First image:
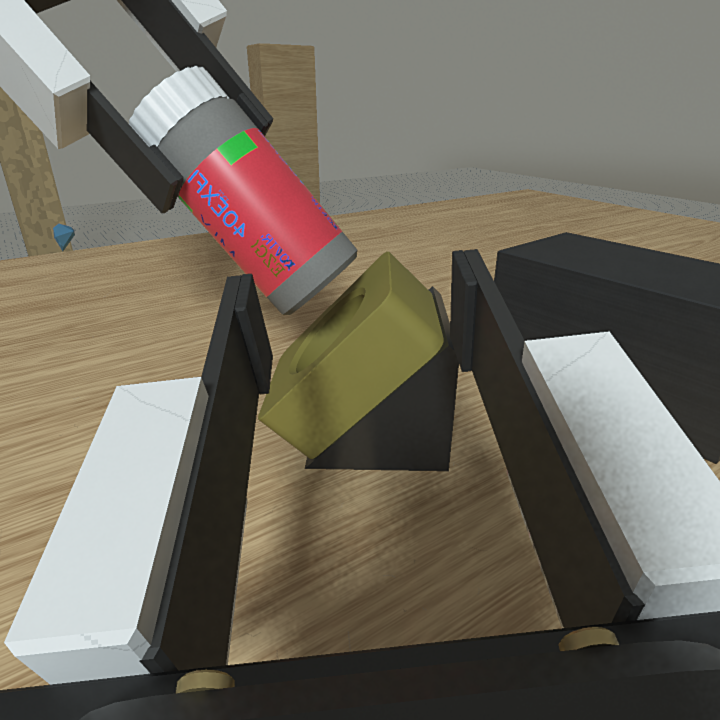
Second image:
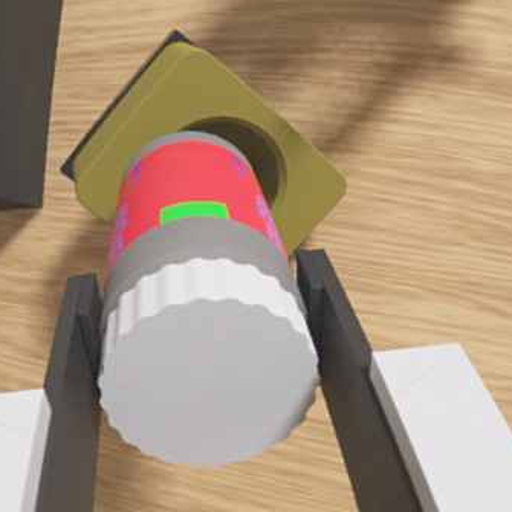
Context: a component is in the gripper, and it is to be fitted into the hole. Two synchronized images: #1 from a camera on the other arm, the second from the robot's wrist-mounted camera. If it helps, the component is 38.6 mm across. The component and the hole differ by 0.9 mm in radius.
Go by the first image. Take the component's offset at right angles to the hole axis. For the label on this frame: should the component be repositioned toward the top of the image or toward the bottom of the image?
Bottom
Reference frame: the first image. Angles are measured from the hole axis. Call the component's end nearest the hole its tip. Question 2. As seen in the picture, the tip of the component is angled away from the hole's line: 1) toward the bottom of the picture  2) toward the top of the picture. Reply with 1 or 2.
1
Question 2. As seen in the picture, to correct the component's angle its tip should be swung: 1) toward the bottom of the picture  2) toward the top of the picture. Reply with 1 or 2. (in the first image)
2
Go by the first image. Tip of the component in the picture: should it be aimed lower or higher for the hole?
higher
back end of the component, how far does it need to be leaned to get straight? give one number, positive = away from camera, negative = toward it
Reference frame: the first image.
-6.2°
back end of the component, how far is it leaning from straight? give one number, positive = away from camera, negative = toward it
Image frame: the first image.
+6.2°
